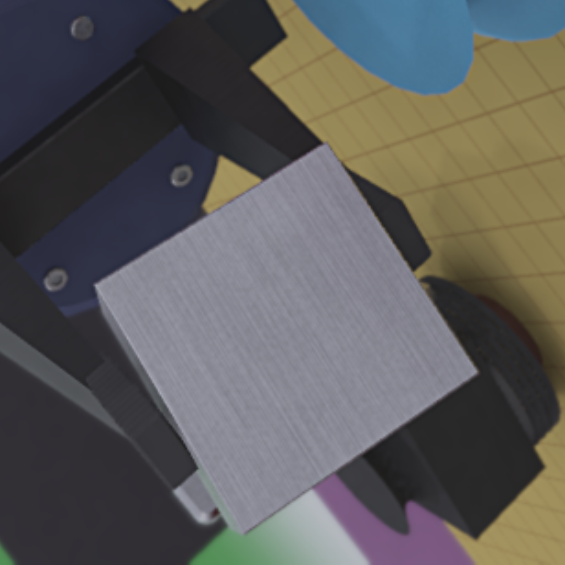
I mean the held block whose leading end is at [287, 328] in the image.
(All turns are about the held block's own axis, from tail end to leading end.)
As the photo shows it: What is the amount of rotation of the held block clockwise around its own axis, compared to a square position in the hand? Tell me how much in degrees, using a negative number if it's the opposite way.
9

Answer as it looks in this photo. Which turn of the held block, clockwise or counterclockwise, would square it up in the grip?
counterclockwise
